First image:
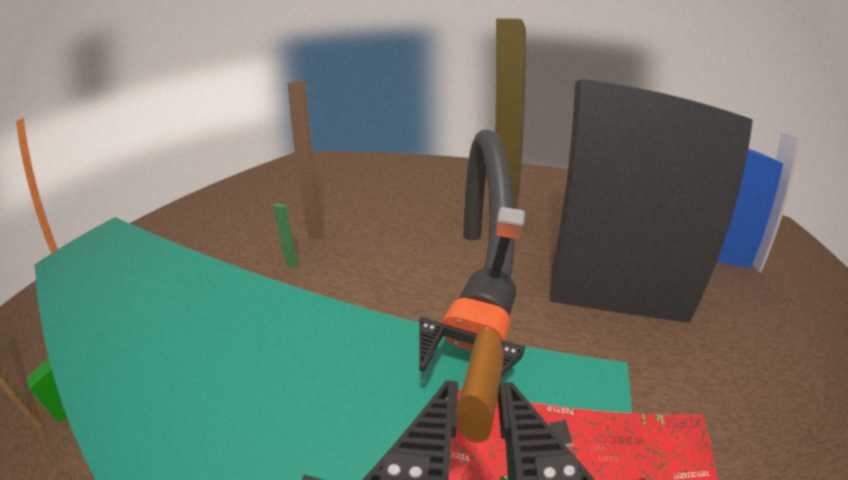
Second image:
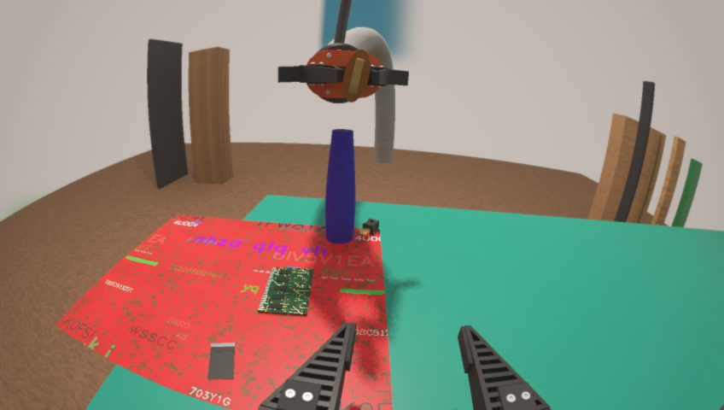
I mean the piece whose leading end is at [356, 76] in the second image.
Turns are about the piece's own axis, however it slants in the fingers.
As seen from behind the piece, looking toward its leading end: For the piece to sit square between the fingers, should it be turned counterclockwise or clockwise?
Clockwise
